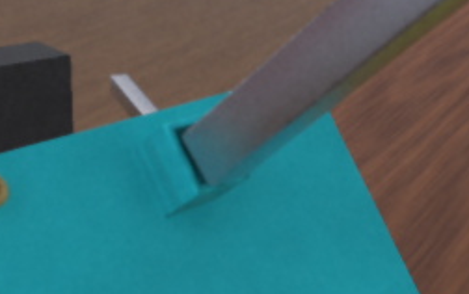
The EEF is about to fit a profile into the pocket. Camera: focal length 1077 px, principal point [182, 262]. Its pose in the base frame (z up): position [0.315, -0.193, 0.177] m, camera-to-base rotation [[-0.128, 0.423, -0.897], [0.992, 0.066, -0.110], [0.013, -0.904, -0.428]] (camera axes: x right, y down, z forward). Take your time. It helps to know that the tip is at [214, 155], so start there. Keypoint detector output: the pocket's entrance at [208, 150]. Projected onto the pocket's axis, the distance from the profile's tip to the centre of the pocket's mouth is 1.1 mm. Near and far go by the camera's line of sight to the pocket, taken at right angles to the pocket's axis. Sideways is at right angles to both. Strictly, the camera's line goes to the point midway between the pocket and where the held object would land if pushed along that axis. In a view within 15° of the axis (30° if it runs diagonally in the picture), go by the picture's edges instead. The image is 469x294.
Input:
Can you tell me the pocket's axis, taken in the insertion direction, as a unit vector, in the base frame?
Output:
[-0.48, -0.60, -0.63]
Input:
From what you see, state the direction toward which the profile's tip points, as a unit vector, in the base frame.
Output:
[-0.36, -0.63, -0.69]
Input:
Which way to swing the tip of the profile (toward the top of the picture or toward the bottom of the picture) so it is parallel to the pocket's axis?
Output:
Up
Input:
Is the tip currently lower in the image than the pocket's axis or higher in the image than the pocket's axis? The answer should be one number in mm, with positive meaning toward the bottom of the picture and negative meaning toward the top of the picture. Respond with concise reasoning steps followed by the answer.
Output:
Tip at [214, 155], pocket at [208, 150]
Gap along the axis ≈ 1.1 mm
Pushed straight in, it lands at [211, 158]
Its miss has a component of 7.7 px toward the bottom of the picture
Scale that way ≈ 6.01 px/mm
Offset = 7.7 / 6.01 = 1.3 mm
Answer: 1.3
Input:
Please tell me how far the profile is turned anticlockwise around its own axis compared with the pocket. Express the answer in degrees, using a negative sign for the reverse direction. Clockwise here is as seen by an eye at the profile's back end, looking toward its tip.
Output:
0
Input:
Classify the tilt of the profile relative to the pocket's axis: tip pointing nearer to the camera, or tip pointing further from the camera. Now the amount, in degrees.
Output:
8 deg nearer
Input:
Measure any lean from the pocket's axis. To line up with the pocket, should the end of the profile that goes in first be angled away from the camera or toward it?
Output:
away
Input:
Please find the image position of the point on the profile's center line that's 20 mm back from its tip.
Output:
[293, 89]
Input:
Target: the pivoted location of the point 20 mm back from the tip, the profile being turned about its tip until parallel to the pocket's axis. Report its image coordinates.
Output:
[289, 102]
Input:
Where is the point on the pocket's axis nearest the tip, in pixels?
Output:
[212, 147]
